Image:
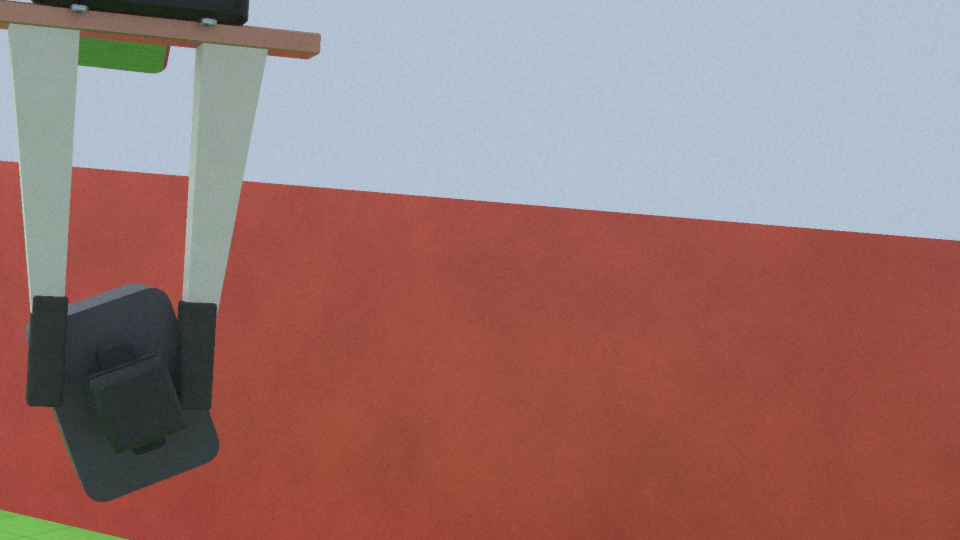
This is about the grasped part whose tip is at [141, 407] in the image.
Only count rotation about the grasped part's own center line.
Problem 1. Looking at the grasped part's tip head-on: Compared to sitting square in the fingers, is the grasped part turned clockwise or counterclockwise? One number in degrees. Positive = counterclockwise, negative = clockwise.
22.1
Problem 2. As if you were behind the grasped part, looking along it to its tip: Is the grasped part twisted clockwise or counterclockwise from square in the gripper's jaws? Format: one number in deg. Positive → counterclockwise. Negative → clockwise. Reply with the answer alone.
-22.1
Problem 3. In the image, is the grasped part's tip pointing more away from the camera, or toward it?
Toward
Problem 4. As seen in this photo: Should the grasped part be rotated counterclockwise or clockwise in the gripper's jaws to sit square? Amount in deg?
Clockwise, 22.1 degrees
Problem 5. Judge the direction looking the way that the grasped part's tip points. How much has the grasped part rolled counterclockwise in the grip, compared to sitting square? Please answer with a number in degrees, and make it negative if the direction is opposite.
-22.1
